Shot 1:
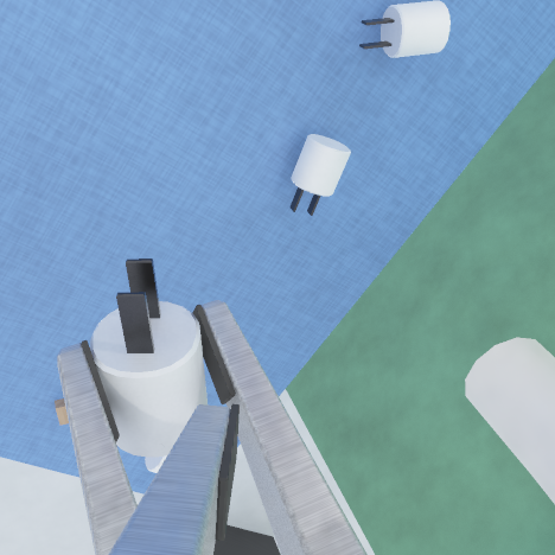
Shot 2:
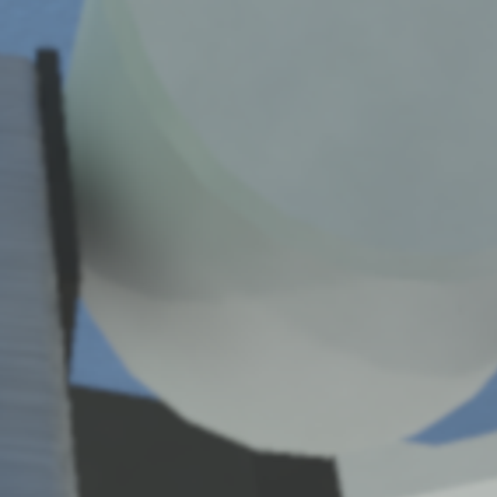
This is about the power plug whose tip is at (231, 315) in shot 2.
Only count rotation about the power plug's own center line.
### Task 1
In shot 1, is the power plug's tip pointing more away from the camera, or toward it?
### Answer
Toward

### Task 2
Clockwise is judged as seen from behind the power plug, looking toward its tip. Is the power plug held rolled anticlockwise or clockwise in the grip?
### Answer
Anticlockwise

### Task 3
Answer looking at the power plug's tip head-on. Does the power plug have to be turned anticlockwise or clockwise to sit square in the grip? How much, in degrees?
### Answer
Anticlockwise, 27 degrees

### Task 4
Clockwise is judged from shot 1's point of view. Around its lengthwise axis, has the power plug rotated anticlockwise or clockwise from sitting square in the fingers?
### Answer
Clockwise
